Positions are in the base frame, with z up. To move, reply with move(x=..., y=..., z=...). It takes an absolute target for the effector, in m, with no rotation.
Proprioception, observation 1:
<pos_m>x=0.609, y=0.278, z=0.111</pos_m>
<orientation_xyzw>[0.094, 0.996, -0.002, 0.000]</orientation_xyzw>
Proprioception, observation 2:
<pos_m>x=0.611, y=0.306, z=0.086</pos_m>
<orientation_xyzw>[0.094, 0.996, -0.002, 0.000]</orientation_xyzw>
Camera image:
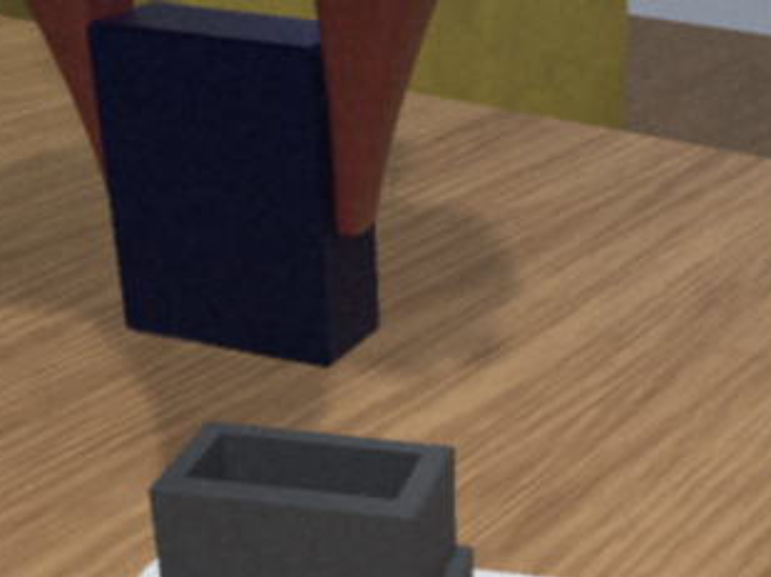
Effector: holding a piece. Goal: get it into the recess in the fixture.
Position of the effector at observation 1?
x=0.609, y=0.278, z=0.111

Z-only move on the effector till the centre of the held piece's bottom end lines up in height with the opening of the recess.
move(x=0.611, y=0.306, z=0.065)
